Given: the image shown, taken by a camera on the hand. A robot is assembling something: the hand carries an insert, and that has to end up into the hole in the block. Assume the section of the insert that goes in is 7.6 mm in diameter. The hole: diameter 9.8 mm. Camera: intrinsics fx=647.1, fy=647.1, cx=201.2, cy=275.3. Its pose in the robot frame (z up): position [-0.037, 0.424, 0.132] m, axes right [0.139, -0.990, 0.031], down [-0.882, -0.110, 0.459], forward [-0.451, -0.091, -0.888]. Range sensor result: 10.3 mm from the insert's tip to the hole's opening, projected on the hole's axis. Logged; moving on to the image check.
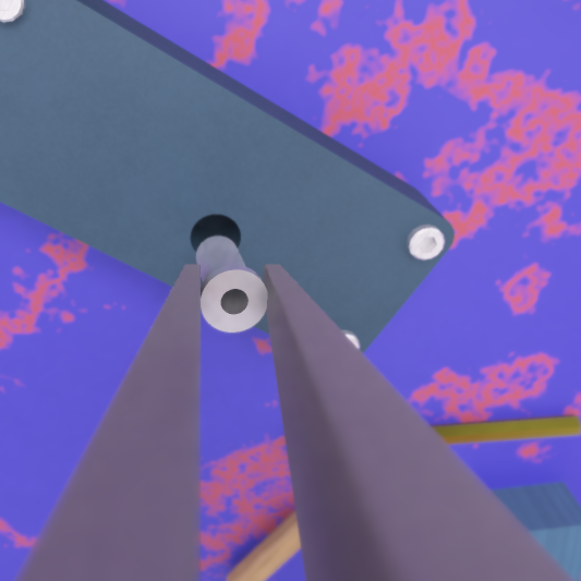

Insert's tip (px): (217, 256)
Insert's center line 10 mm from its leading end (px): (225, 277)
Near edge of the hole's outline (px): (212, 214)
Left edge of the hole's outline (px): (190, 240)
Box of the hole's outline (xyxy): [190, 214, 240, 260]
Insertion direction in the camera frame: [-0.03, -0.46, 0.89]
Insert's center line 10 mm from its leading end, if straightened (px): (220, 282)
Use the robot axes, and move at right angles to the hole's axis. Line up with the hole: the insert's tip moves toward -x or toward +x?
-x
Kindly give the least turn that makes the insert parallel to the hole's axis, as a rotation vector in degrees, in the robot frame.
[-4, -6, 0]
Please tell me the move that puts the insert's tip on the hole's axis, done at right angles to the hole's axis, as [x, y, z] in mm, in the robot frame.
[-0.9, -0.4, 0.0]
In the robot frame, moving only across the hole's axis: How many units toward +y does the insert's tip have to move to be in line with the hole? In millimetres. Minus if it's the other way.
-0.4
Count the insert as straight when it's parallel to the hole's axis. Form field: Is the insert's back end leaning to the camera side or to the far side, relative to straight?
The back end leans 4.6° to the camera side.
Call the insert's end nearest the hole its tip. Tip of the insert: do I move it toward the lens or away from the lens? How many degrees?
Toward the lens, 4.6°
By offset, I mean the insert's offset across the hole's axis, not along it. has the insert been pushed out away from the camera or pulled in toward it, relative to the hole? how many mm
pulled in toward the camera, 1.0 mm
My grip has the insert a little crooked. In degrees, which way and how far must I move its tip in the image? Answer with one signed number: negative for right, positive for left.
-5.1°
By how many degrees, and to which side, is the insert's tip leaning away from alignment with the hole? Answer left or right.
5.1 degrees, left
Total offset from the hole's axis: 1.0 mm
